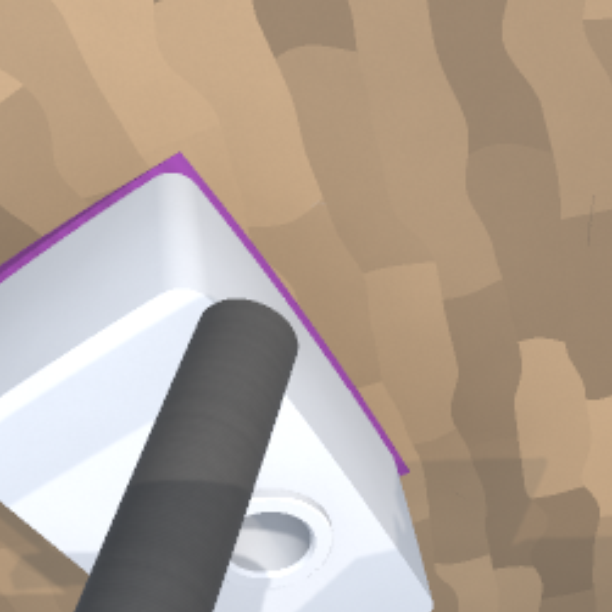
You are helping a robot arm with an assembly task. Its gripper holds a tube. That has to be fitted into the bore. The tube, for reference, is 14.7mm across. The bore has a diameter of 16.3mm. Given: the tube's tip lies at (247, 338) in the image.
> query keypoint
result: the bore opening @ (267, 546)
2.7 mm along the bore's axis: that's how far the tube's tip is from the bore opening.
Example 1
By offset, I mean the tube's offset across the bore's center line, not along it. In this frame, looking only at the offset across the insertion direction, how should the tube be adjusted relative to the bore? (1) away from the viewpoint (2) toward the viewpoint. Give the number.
1
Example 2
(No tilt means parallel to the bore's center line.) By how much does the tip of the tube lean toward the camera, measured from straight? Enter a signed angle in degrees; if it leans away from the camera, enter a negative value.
6°
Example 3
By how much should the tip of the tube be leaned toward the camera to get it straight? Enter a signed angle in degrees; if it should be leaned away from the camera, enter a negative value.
-6°
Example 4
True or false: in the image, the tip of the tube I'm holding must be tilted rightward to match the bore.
False
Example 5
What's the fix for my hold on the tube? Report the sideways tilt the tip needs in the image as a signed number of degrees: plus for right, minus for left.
-20°
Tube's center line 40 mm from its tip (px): (163, 561)
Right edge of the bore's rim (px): (311, 541)
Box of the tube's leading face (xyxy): [197, 298, 297, 375]
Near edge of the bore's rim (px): (263, 515)
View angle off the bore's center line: 48°
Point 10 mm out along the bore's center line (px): (272, 588)
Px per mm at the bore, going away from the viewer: 3.7
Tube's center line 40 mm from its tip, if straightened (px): (279, 541)
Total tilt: 21°
